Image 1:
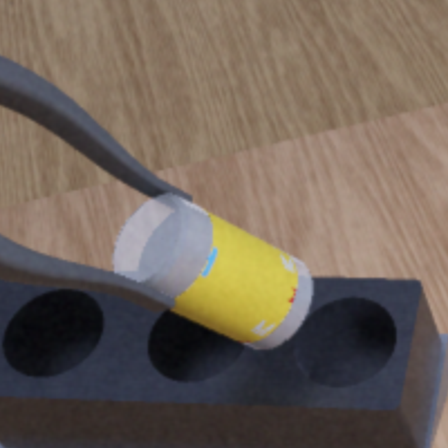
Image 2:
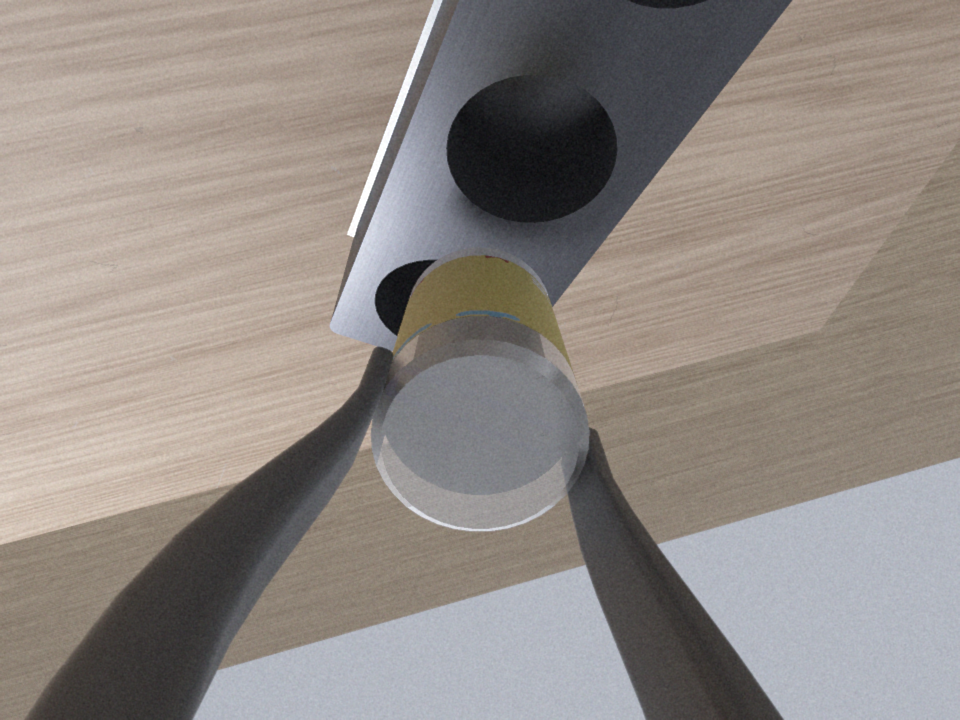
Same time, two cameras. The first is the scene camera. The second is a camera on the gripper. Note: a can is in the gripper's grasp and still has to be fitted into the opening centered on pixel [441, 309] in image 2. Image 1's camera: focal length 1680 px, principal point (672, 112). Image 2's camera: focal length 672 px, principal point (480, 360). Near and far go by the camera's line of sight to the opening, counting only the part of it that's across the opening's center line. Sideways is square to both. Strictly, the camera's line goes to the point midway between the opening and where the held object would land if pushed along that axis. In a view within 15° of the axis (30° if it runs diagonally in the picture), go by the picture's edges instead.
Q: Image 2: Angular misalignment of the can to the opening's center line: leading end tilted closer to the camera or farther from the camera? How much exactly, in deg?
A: 29° farther

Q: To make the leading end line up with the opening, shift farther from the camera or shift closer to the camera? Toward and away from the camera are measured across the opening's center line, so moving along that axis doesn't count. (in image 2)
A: Farther

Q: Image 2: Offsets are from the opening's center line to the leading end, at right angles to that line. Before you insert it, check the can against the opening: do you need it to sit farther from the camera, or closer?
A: Farther

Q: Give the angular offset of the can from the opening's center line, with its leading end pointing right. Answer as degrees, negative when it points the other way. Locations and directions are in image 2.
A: -1

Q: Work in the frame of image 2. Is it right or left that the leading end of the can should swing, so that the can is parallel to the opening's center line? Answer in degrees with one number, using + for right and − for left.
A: 1

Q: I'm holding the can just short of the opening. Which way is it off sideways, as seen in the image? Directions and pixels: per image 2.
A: Right.
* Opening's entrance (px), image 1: (345, 341)
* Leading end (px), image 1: (279, 305)
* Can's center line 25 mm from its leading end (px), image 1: (233, 282)
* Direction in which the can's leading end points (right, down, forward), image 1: [0.52, 0.43, 0.74]
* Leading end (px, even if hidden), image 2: (479, 316)
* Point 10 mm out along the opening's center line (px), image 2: (437, 333)
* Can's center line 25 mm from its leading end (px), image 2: (479, 351)
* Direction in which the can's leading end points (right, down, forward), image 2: [0.00, -0.39, 0.92]
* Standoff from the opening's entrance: 20.0 mm
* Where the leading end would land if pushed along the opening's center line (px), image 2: (483, 264)
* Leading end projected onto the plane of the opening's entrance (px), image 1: (291, 330)
